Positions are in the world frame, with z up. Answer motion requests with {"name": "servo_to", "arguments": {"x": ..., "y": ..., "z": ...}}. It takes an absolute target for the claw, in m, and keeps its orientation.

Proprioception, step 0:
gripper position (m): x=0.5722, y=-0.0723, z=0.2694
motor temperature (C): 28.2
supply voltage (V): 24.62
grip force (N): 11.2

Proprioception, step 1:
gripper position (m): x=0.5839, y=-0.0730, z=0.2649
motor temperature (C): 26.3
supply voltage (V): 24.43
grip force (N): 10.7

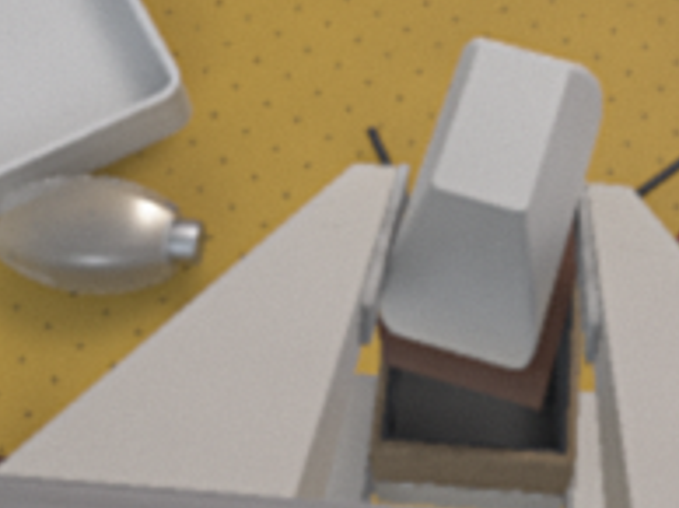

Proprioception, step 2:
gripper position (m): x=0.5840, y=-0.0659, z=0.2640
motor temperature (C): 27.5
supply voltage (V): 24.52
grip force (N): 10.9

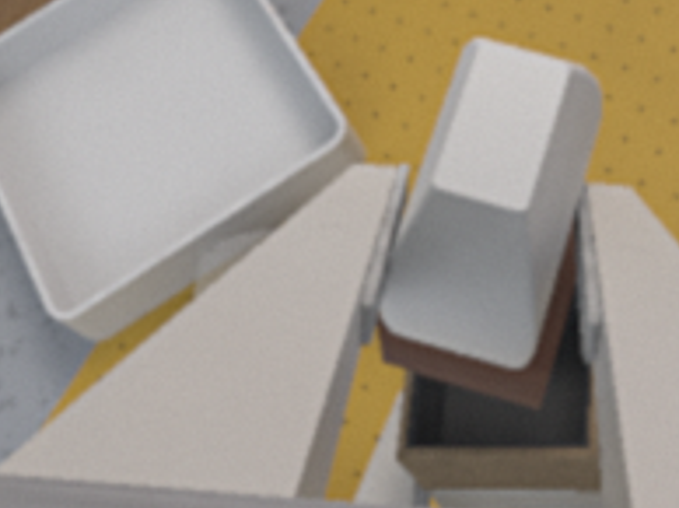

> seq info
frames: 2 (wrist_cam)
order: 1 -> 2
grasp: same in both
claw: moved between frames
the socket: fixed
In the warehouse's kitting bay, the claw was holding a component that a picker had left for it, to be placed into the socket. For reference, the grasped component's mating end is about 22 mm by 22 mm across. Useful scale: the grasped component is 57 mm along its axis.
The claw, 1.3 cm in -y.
{"name": "servo_to", "arguments": {"x": 0.5840, "y": -0.0789, "z": 0.2640}}

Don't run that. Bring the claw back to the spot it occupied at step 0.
{"name": "servo_to", "arguments": {"x": 0.5722, "y": -0.0723, "z": 0.2694}}
